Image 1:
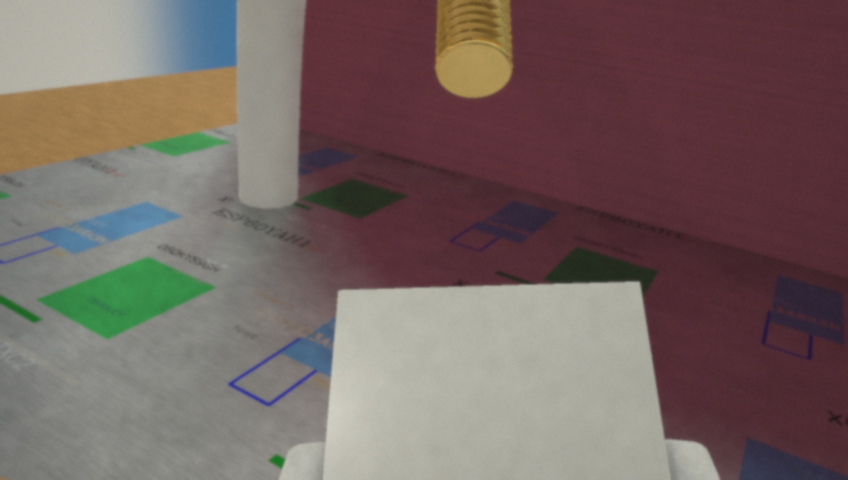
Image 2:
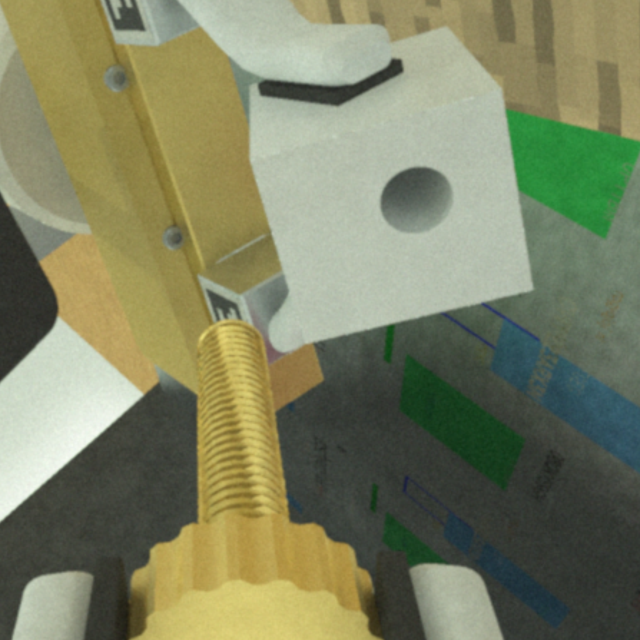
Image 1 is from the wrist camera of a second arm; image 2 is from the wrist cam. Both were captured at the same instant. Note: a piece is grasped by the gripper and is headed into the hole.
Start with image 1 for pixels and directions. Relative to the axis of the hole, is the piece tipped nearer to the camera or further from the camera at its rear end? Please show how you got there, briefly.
Tip at [474, 72]
10 mm back along its center line: [473, 6]
If it were straight, that would be at [472, 2]
The difference has a component of 3.8 px further from the camera
At about 7.26 px/mm, that's 3.8 / 7.26 = 0.5 mm
Its rear end leans asin(0.5 / 10) = 3° that way, so its tip points nearer to the camera
So: further

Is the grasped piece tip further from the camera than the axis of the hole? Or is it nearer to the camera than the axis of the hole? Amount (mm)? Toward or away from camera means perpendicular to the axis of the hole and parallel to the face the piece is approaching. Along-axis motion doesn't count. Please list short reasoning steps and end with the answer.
Image 1: tip at [474, 72], hole at [464, 348]
Image 2: tip at [231, 347], hole at [416, 200]
Let g be the gap along the axis, d the offset away from image 1's camera, and s the offset to the right in image 1
s ≈ 1.8 mm
In image 1 it looks 27.6 mm out along the axis: 0.95 g - 0.31 d = 27.6
In image 2 it looks -25.3 mm across the axis (right is positive): 0.99 d - 0.14 s = -25.3
Solving: g = 20.8 mm, d = -25.3 mm
So: nearer, 25.3 mm
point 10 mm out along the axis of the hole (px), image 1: [462, 273]
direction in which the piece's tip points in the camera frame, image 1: [-0.03, 0.86, -0.51]
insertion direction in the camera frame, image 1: [-0.01, 0.89, -0.46]
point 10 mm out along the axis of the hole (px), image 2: [430, 233]
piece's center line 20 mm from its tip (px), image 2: [238, 456]
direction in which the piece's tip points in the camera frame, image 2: [0.01, -0.49, 0.87]
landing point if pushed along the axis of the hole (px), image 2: [233, 266]
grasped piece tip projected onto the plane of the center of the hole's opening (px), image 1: [479, 257]

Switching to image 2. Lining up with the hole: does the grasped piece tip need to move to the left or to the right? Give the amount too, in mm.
right, 24.9 mm

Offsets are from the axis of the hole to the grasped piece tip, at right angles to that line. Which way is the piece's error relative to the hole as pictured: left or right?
Left
